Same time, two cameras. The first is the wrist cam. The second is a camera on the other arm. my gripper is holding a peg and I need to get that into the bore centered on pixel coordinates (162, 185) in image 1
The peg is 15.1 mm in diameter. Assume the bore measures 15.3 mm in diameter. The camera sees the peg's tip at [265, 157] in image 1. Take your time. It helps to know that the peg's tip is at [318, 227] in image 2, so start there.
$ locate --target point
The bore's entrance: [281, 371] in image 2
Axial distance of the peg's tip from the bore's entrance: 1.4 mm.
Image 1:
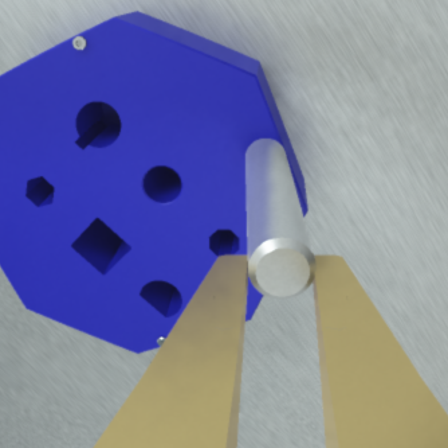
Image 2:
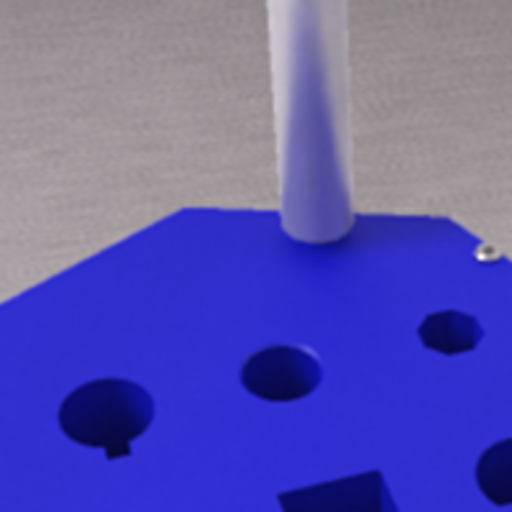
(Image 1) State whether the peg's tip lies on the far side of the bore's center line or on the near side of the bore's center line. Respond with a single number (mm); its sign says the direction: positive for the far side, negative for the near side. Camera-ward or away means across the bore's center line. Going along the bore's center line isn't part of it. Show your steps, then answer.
Image 1: tip at [265, 157], bore at [162, 185]
Image 2: tip at [318, 227], bore at [281, 371]
Let g be the gap along the axis, d the offset away from image 1's camera, and s the offset to the right in image 1
s ≈ 33.9 mm
In image 1 it looks -27.1 mm out along the axis: 0.39 g + 0.9 d - 0.18 s = -27.1
In image 2 it looks 29.2 mm out along the axis: 0.72 g - 0.52 d + 0.46 s = 29.2
Solving: g = 1.6 mm, d = -24.0 mm
Final answer: -24.0

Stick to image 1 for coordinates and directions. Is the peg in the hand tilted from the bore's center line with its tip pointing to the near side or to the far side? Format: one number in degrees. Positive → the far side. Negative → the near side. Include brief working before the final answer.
If it were straight, the peg would be seen about 18° from end-on
It's seen about 15° from end-on
Its tail end leans 18 - 15 = 3° to the near side, so its tip points to the far side
Final answer: 3

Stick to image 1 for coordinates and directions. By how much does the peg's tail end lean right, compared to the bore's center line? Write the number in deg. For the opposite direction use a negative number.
2

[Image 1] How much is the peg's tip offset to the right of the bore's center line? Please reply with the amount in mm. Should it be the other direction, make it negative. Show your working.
Tip at [265, 157], bore at [162, 185]
Gap along the axis ≈ 1.4 mm
Pushed straight in, it lands at [265, 155]
Its miss has a component of 89.5 px right
Scale that way ≈ 2.64 px/mm
Offset = 89.5 / 2.64 = 33.9 mm
Final answer: 33.9
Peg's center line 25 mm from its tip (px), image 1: [268, 176]
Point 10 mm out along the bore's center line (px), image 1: [157, 194]
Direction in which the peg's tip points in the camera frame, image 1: [-0.06, -0.43, 0.90]
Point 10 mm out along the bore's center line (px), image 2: [279, 332]
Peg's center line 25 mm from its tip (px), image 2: [313, 125]
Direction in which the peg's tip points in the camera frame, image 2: [0.07, 0.83, 0.55]
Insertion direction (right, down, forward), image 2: [0.06, 0.79, 0.61]
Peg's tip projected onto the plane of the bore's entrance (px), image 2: [318, 232]
